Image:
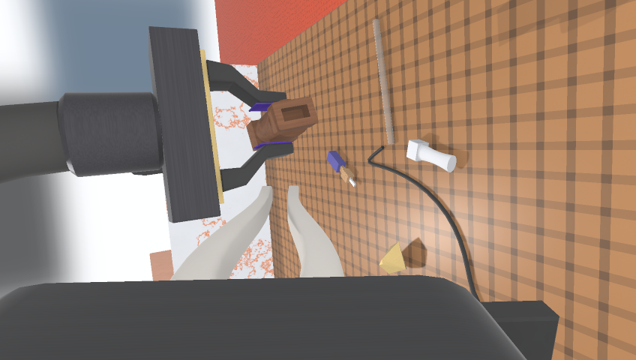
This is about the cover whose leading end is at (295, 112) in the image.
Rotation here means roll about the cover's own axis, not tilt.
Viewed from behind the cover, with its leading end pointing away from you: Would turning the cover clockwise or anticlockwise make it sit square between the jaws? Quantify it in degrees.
8 degrees anticlockwise
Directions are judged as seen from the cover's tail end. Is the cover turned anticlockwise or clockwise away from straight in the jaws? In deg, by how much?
8 degrees clockwise
